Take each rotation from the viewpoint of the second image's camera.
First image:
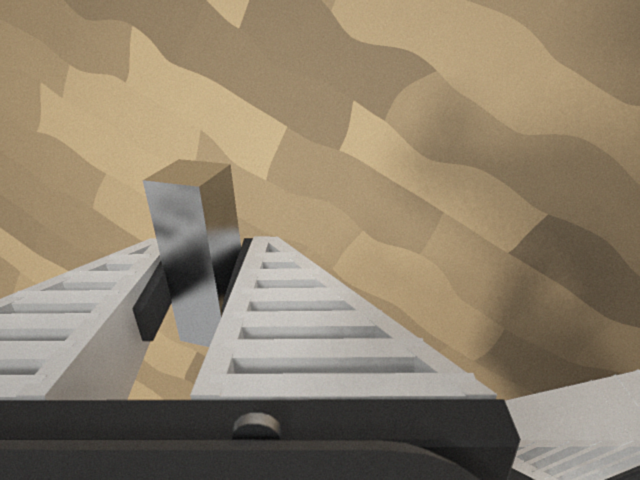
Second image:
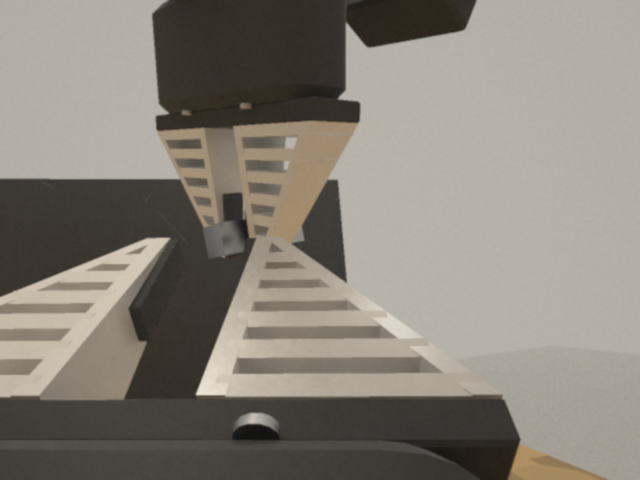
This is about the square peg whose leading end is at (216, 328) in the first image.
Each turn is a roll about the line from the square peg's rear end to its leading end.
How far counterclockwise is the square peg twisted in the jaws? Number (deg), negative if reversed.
+16.8

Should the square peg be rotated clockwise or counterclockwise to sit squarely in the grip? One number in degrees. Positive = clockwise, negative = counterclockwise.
+16.8
